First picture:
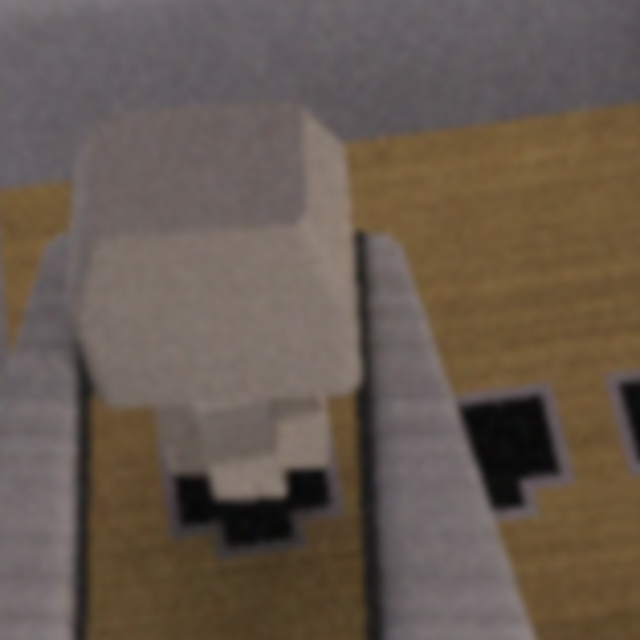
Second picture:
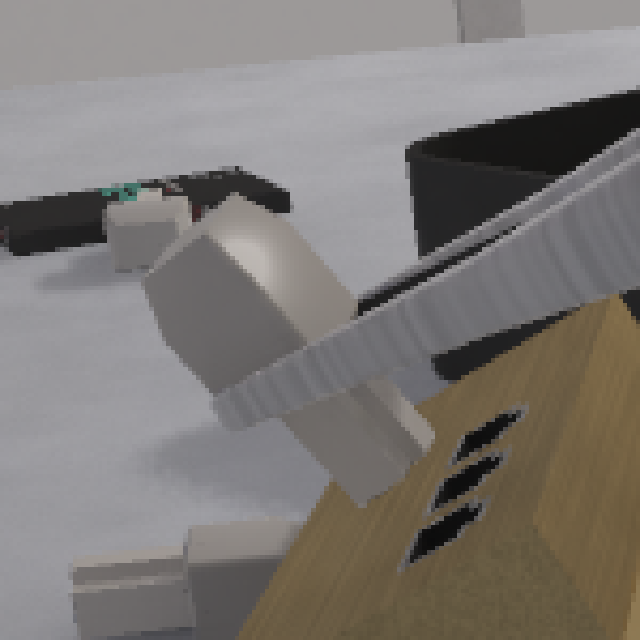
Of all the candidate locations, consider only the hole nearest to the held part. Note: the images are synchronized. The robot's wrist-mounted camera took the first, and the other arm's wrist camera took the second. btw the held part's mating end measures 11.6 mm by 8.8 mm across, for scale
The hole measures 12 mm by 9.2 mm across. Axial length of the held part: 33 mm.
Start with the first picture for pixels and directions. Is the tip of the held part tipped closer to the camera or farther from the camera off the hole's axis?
closer

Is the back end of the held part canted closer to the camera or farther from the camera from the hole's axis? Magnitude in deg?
6 deg farther

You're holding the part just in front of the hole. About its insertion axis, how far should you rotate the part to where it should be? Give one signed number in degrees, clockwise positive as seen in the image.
-7°
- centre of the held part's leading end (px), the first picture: [249, 432]
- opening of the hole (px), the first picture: [250, 475]
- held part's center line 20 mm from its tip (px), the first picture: [219, 284]
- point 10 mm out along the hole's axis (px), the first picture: [247, 424]
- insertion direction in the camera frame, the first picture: [0.05, 0.48, 0.88]
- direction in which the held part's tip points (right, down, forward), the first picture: [0.13, 0.55, 0.82]
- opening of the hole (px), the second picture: [438, 534]
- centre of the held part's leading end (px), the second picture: [395, 470]
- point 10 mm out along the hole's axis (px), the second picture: [387, 459]
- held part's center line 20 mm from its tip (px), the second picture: [271, 330]
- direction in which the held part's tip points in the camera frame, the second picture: [0.59, 0.71, 0.38]
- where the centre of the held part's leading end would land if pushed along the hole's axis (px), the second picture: [439, 533]
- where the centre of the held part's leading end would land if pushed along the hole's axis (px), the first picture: [251, 476]

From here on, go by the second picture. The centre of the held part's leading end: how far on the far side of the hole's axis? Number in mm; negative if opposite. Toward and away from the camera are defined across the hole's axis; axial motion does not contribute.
0.1
